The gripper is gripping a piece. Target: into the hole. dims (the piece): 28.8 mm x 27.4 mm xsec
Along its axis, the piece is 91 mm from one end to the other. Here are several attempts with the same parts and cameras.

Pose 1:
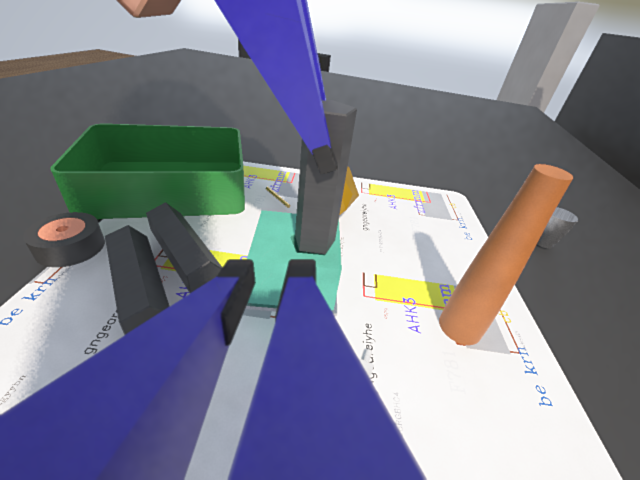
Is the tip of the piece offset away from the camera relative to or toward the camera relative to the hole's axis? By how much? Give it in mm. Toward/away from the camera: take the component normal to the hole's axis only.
4.3 mm toward
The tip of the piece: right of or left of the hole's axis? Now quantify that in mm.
2.2 mm right
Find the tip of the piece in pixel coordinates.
x=314, y=242
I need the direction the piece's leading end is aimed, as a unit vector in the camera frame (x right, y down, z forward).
[-0.10, 0.80, 0.59]
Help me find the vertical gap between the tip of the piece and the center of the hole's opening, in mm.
3.0

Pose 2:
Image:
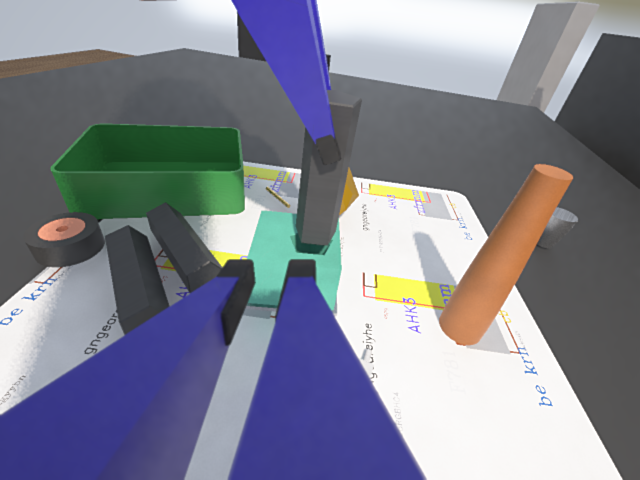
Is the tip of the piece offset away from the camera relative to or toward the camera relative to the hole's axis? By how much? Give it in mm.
0.9 mm toward
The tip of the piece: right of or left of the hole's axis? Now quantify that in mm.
2.1 mm right
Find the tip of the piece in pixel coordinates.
x=315, y=233
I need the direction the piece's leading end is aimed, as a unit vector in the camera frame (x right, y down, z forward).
[-0.13, 0.78, 0.62]
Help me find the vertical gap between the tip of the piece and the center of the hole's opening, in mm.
8.0

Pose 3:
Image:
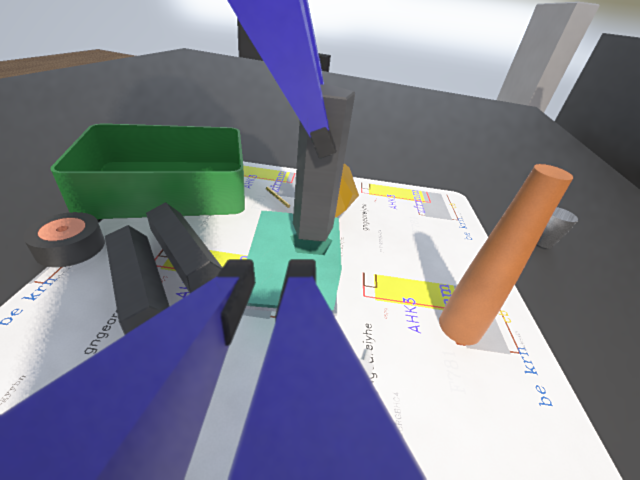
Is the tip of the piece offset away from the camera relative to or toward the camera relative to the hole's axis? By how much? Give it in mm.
0.0 mm
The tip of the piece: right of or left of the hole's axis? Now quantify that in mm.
0.0 mm
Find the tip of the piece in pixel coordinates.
x=312, y=230
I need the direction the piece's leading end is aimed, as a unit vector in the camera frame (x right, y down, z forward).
[-0.11, 0.79, 0.60]
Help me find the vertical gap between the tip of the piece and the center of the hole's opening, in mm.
10.1
